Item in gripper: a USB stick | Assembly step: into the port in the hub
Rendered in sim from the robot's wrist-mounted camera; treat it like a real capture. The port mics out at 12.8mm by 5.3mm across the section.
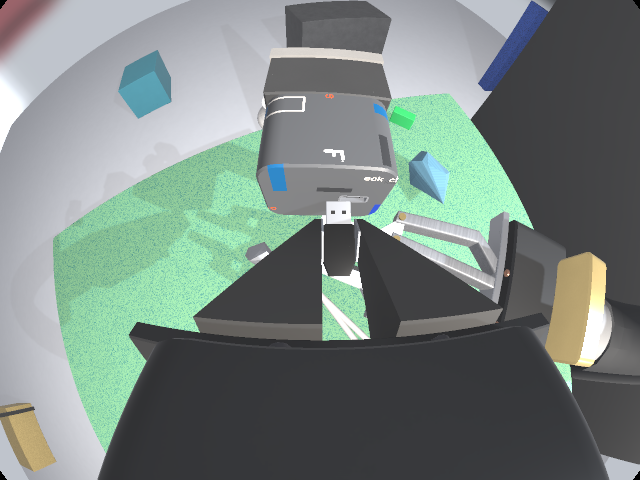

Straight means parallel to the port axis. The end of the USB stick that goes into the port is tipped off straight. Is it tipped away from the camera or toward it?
toward
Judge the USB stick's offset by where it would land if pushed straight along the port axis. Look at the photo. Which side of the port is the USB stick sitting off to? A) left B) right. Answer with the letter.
A
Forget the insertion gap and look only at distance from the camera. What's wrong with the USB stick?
Too far from the camera.
